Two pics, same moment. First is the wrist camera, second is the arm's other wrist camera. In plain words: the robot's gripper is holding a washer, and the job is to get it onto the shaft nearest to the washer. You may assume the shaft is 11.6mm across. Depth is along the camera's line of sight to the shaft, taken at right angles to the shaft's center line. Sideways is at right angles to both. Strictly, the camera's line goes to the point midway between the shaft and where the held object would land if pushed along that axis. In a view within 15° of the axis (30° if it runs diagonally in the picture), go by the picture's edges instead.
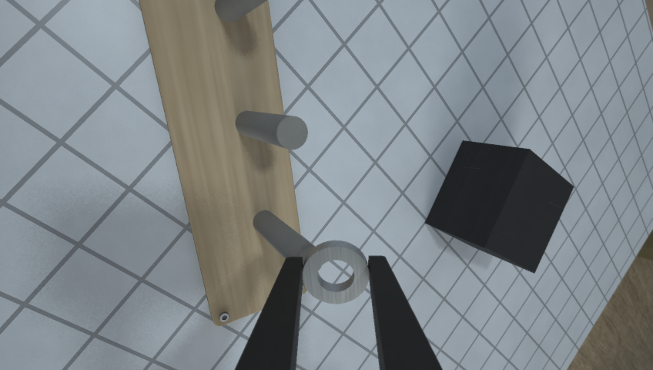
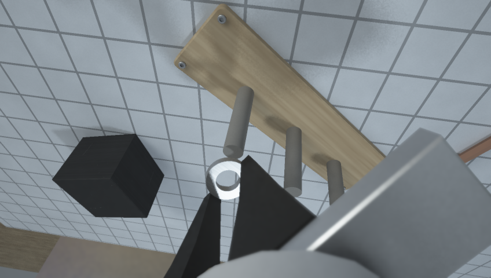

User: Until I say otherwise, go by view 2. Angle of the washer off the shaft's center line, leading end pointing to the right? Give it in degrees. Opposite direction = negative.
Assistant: -12
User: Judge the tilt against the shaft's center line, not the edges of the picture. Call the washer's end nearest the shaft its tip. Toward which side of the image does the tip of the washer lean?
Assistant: Left
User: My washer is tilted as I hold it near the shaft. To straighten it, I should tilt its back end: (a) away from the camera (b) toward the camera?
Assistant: a
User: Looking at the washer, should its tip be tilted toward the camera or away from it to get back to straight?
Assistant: toward
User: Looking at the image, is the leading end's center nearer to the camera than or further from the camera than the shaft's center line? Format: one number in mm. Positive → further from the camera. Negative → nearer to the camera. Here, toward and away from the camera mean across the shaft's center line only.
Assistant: 4.2
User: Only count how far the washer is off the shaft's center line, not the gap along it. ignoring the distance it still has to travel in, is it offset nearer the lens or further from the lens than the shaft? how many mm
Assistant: further from the lens, 4.2 mm
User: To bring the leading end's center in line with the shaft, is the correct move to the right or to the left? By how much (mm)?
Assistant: Right, 0.4 mm
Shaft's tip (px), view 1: (309, 261)
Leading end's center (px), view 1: (335, 268)
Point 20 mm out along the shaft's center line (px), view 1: (335, 284)
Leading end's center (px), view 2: (227, 176)
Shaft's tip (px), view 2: (233, 152)
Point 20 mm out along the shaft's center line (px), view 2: (226, 181)
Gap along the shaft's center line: 13.7 mm
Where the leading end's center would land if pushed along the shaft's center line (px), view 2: (231, 156)
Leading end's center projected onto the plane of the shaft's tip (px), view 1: (318, 254)
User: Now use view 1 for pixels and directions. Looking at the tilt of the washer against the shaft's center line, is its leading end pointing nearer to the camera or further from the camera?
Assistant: Further
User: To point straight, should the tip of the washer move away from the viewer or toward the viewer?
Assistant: toward
